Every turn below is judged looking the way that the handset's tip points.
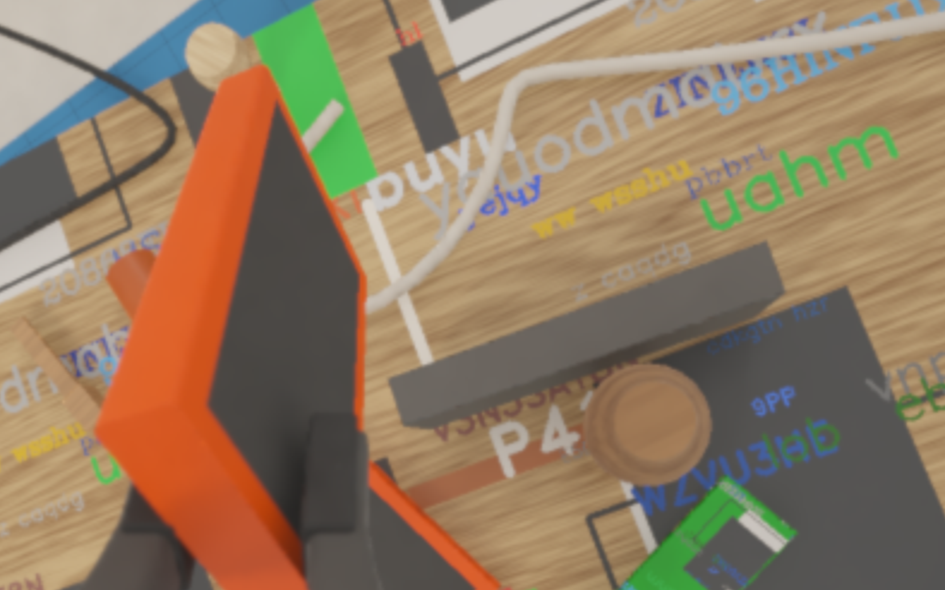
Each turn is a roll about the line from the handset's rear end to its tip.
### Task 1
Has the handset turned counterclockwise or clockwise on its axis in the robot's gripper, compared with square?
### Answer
Counterclockwise
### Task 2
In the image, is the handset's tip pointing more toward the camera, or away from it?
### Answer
Away
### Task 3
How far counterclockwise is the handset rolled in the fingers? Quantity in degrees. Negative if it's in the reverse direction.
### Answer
21
